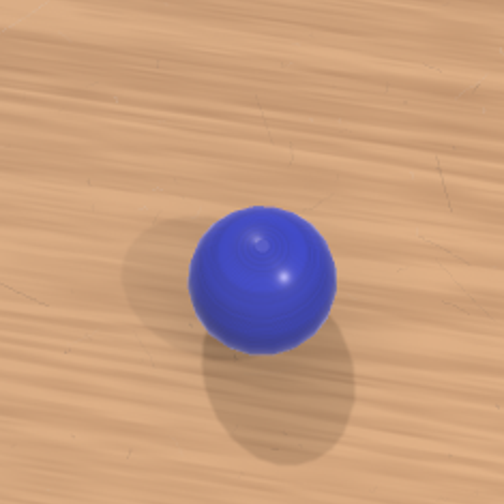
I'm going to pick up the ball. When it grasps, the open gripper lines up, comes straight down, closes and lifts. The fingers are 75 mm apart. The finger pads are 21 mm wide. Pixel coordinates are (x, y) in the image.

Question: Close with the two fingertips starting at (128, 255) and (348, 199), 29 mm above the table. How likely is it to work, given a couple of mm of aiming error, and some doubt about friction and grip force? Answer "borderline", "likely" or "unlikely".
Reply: borderline
